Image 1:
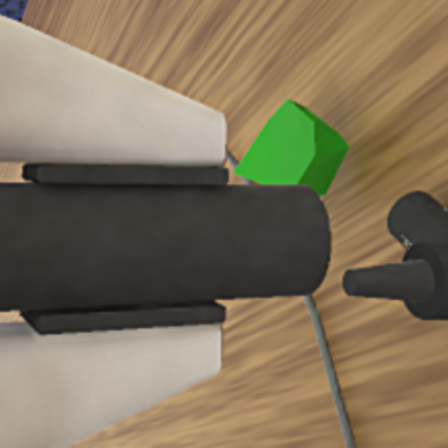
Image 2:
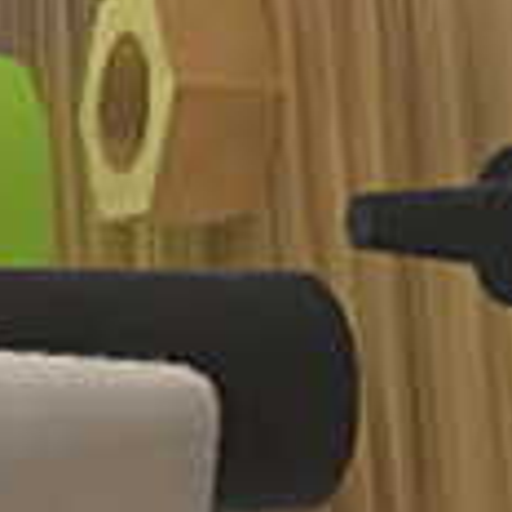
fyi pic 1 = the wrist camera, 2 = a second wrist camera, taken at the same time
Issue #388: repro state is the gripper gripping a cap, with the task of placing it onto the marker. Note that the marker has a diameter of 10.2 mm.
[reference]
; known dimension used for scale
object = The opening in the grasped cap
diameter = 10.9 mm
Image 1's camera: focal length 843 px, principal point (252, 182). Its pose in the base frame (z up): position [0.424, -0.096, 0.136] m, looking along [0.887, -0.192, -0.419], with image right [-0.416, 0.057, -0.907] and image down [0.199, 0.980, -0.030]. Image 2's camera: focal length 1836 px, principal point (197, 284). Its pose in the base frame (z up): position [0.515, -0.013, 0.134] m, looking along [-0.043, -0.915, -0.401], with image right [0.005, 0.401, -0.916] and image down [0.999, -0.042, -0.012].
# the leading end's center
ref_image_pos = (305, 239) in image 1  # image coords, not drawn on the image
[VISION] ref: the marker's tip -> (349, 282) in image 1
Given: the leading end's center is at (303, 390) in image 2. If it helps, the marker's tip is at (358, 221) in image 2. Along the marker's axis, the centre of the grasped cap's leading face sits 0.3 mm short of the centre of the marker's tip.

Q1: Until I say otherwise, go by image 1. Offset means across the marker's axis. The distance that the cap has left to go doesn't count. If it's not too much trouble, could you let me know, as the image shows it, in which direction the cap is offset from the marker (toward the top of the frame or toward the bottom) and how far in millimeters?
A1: Toward the top of the frame, 5.1 mm

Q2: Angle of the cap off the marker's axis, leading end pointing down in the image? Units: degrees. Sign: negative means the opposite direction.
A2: -1.2

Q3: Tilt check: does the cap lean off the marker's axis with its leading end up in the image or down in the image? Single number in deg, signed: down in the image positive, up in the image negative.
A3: -1.2

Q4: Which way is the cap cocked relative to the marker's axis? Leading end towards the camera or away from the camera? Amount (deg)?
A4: 0.1° towards

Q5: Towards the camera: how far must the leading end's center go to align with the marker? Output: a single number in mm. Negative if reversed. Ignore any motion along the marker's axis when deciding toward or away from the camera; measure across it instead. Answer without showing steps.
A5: 9.9

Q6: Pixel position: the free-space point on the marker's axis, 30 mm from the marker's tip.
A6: (89, 288)

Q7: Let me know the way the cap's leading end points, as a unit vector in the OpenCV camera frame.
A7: [0.91, 0.01, 0.42]

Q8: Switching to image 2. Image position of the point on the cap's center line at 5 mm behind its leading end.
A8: (226, 392)

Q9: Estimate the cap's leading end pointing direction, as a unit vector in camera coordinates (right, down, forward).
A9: [0.91, 0.01, 0.42]

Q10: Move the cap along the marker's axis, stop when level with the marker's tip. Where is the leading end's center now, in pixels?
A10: (308, 390)

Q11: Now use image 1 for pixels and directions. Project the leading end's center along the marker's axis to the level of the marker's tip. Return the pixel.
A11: (307, 239)
